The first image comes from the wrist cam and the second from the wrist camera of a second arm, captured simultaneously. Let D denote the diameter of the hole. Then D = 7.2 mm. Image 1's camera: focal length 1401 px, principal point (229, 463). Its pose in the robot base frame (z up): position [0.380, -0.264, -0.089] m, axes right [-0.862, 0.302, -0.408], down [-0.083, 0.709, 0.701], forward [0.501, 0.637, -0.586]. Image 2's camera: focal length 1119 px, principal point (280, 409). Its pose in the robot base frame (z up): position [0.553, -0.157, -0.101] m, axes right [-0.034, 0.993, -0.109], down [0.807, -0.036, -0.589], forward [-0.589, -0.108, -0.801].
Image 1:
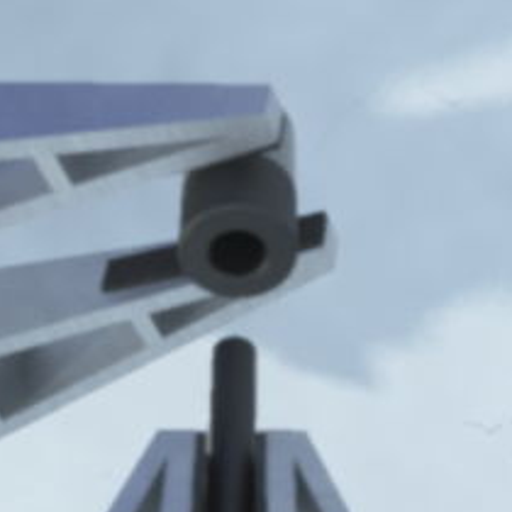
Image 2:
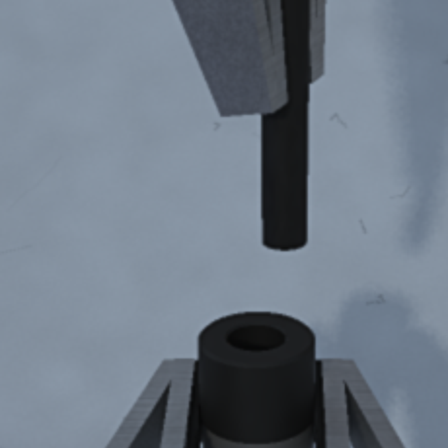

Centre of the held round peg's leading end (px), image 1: (234, 352)
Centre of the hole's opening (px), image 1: (237, 255)
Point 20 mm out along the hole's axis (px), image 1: (235, 370)
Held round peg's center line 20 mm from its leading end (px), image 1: (231, 481)
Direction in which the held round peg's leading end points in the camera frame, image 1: [0.02, -0.74, 0.67]
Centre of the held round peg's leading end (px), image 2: (284, 241)
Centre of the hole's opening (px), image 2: (256, 336)
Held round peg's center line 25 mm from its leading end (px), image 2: (284, 16)
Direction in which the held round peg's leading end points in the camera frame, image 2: [0.00, 0.85, 0.52]
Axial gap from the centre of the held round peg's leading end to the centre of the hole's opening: 13 mm
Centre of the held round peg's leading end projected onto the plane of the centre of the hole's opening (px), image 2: (284, 342)
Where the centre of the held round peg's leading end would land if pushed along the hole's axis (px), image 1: (235, 279)
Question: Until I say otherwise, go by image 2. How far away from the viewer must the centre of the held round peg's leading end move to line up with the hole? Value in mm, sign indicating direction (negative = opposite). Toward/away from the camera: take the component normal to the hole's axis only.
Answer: 2
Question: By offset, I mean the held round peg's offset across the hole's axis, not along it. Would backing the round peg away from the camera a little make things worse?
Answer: No
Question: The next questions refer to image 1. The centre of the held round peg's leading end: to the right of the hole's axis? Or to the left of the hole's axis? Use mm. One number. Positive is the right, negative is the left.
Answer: 0
